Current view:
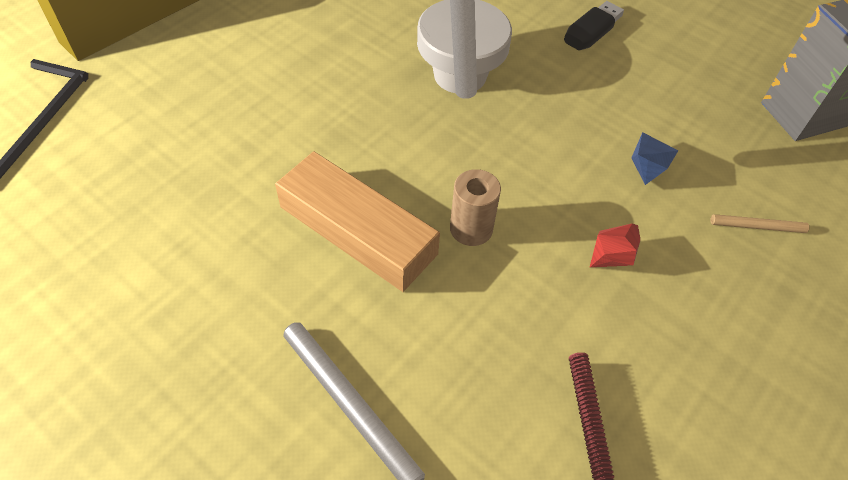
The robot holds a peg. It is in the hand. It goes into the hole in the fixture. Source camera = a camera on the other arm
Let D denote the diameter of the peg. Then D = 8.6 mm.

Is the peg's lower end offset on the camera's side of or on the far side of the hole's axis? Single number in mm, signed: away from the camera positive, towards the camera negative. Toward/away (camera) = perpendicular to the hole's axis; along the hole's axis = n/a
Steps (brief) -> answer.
Tip at (466,92), hole at (477,186)
Gap along the axis ≈ 29.2 mm
Pushed straight in, it lands at (460,142)
Its miss has a component of 41.6 px away from the camera
Scale that way ≈ 1.78 px/mm
Offset = 41.6 / 1.78 = 23.4 mm
=> +23.4
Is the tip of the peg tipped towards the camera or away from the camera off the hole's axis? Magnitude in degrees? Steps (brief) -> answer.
Tip at (466,92)
30 mm back along its center line: (463,32)
If it were straight, that would be at (473,31)
The difference has a component of 1.5 px towards the camera
At about 1.78 px/mm, that's 1.5 / 1.78 = 0.8 mm
Its top leans asin(0.8 / 30) = 2° that way, so its tip points away from the camera
=> 2° away
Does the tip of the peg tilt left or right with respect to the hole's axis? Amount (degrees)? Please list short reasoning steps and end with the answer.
Tip at (466,92)
30 mm back along its center line: (463,32)
If it were straight, that would be at (473,31)
The difference has a component of 9.2 px left
At about 2.75 px/mm, that's 9.2 / 2.75 = 3.3 mm
Its top leans asin(3.3 / 30) = 6° that way, so its tip points right
=> 6° right
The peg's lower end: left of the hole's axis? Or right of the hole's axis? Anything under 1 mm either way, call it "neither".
Left
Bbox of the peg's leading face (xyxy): [458, 86, 474, 98]
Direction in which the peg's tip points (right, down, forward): [0.08, 0.56, 0.83]
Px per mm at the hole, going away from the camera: 1.9
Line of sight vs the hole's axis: 40°
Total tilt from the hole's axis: 7°
